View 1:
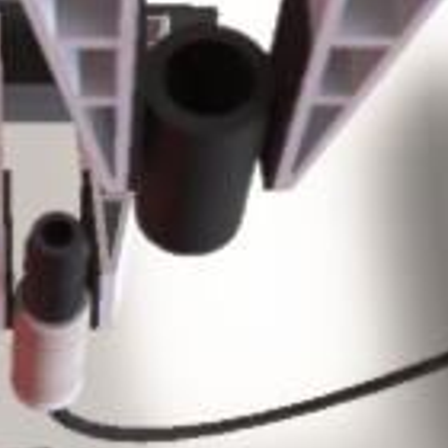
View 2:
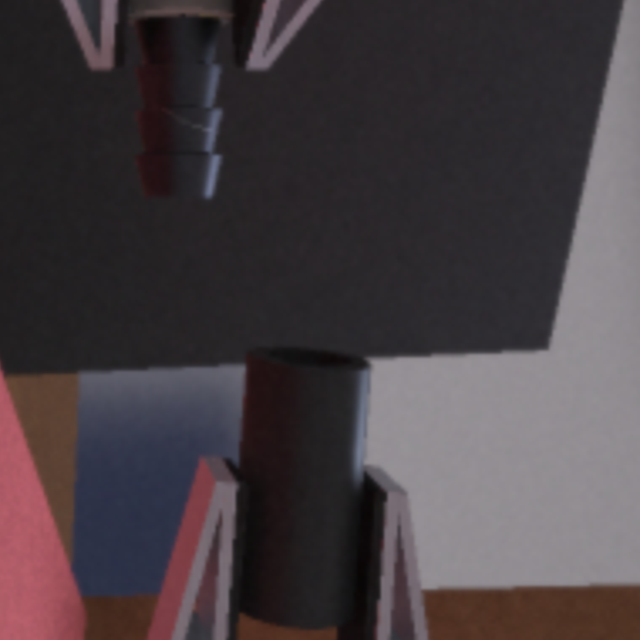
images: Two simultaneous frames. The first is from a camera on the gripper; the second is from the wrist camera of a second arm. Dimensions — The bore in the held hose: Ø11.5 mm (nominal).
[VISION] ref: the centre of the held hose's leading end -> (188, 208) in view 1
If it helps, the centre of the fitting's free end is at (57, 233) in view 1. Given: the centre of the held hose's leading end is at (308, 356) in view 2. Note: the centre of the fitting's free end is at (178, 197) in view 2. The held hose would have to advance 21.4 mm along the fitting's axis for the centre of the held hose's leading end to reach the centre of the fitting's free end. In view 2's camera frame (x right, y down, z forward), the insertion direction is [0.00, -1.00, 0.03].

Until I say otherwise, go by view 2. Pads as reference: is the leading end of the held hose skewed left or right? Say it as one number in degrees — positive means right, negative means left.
0
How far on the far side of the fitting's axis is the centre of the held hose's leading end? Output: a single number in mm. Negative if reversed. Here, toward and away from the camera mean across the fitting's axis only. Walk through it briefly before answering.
View 2: leading end at (308, 356), fitting at (178, 197)
View 1: leading end at (188, 208), fitting at (57, 233)
Let g be the gap along the axis, d the offset away from view 2's camera, and s the offset to the right in view 2
s ≈ 16.9 mm
In view 2 it looks 21.5 mm out along the axis: 1.0 g + 0.01 d = 21.5
In view 1 it looks 5.3 mm out along the axis: 0.52 g - 0.83 d + 0.2 s = 5.3
Solving: g = 21.4 mm, d = 11.1 mm
Final answer: 11.1
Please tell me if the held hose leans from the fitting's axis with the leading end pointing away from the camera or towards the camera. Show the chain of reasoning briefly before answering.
Leading end at (308, 356)
30 mm back along its center line: (292, 576)
If it were straight, that would be at (310, 581)
The difference has a component of 3.6 px away from the camera
At about 2.07 px/mm, that's 3.6 / 2.07 = 1.7 mm
Its back end leans asin(1.7 / 30) = 3° that way, so its leading end points towards the camera
Final answer: Towards
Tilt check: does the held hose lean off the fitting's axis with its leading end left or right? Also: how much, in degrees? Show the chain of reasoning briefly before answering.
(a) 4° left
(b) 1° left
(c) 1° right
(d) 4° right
Leading end at (308, 356)
30 mm back along its center line: (292, 576)
If it were straight, that would be at (310, 581)
The difference has a component of 17.4 px left
At about 7.54 px/mm, that's 17.4 / 7.54 = 2.3 mm
Its back end leans asin(2.3 / 30) = 4° that way, so its leading end points right
Final answer: d
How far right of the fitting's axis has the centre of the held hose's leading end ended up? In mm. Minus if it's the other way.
16.9
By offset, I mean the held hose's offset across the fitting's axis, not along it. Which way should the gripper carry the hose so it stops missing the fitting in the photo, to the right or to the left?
It should carry it to the left.
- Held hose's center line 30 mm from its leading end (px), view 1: (206, 95)
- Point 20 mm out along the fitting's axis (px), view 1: (63, 164)
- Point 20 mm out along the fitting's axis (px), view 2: (178, 353)
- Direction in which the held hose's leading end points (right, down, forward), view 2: [0.07, -1.00, -0.04]
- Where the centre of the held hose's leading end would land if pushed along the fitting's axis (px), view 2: (307, 198)
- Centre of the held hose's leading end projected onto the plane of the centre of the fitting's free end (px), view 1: (171, 278)
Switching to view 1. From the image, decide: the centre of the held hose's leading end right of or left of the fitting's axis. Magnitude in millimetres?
Right, 19.6 mm
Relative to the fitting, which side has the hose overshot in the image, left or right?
Right
